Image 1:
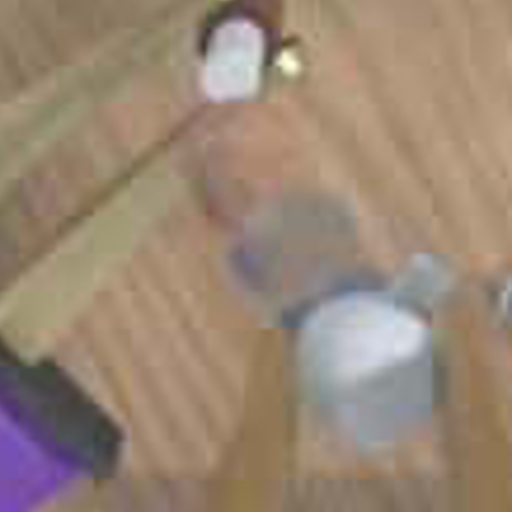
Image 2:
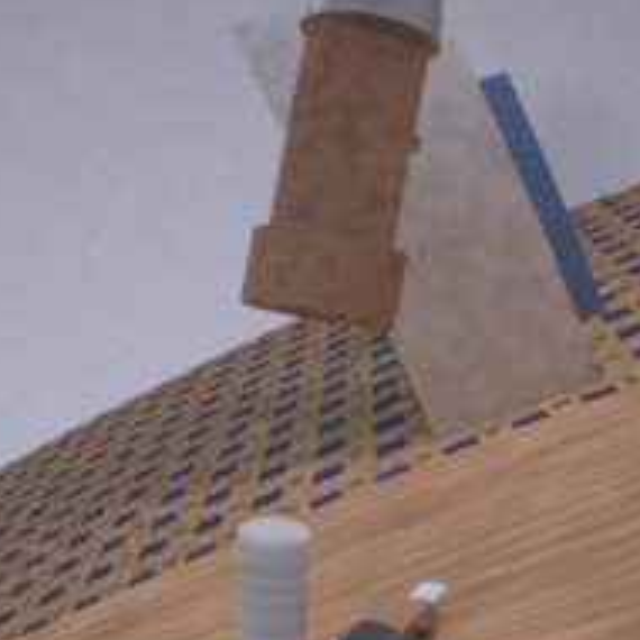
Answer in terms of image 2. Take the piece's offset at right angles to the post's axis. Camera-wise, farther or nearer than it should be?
Farther

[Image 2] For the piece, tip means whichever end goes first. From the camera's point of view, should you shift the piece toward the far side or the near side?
The near side

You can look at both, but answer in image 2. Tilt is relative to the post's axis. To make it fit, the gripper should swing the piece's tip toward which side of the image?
Right

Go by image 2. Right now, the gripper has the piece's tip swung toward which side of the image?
Left

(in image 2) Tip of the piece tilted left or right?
Left

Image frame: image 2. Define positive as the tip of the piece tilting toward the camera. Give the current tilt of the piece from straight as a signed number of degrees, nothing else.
13

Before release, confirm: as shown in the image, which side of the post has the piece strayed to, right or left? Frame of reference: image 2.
Right

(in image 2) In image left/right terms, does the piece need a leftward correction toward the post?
Yes
